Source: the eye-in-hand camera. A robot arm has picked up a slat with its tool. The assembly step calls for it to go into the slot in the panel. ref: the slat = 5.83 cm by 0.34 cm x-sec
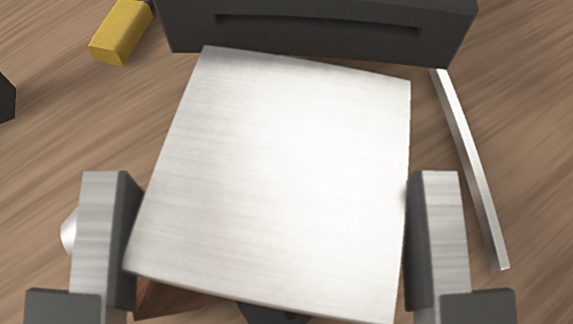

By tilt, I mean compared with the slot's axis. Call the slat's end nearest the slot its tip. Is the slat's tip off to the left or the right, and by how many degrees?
The right, 7°
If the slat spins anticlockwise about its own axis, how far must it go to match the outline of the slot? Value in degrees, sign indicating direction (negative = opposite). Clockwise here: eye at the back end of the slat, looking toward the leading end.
+1
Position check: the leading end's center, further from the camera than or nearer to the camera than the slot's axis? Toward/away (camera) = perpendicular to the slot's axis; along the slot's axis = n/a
Further
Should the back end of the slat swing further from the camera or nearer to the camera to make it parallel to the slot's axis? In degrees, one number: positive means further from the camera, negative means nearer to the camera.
+8
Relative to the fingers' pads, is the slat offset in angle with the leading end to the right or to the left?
Right
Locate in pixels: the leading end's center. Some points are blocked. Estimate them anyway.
(306, 63)
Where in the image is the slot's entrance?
(318, 22)
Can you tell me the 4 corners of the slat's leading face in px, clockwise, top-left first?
(204, 44), (410, 80), (407, 88), (205, 53)
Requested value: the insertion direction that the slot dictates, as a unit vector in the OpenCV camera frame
[0.08, -0.95, 0.30]
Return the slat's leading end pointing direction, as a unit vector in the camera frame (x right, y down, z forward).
[0.20, -0.89, 0.41]
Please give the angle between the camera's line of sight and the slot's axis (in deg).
48
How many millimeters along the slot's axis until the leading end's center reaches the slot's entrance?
11 mm
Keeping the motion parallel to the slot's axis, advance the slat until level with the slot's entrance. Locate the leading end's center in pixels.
(307, 33)
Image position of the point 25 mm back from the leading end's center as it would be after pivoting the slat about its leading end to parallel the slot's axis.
(302, 144)
